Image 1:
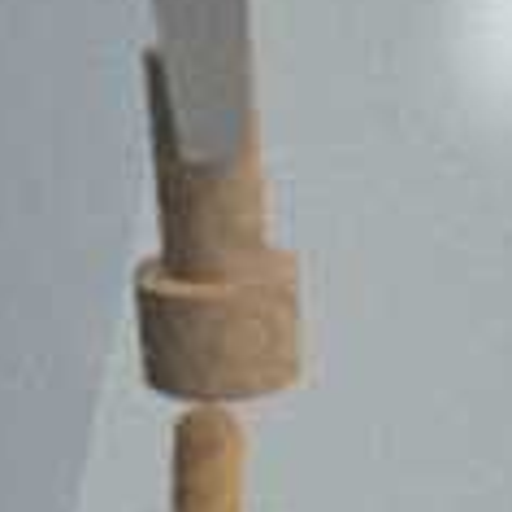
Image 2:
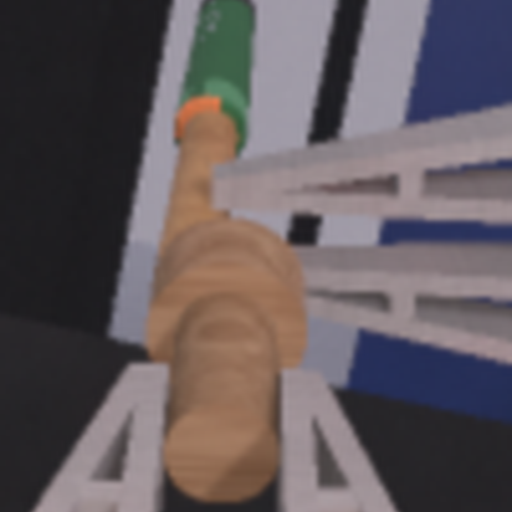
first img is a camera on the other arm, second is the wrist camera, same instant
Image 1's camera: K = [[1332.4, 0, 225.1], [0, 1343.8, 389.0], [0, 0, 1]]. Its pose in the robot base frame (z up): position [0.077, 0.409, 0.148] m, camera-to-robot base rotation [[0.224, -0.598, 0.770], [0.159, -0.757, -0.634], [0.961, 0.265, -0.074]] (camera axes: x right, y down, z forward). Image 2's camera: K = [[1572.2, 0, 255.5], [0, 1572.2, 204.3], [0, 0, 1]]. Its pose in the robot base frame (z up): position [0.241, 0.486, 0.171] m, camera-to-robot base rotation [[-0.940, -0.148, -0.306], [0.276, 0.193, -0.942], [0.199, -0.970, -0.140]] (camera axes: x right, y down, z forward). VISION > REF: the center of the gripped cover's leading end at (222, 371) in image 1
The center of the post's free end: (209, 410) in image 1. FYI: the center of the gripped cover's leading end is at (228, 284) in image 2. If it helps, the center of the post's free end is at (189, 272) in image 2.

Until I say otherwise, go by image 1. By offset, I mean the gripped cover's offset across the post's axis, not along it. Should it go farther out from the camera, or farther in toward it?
Farther out from the camera, 4.7 mm.
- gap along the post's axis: 6.8 mm
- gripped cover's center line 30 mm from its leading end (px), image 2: (222, 430)
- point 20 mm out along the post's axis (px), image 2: (179, 341)
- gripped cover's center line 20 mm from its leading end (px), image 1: (209, 188)
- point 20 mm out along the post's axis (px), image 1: (214, 238)
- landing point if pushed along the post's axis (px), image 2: (230, 263)
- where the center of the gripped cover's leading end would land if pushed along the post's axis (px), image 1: (220, 428)
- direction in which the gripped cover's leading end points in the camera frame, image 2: [0.00, -0.42, 0.91]
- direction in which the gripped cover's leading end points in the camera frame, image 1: [0.07, 0.91, 0.40]

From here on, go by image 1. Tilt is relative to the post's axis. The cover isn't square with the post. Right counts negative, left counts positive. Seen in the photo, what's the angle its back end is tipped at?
6°

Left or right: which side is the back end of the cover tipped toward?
Left

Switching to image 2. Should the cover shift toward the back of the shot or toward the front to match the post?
Toward the back

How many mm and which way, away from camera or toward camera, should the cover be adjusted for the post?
1.7 mm away from the camera.
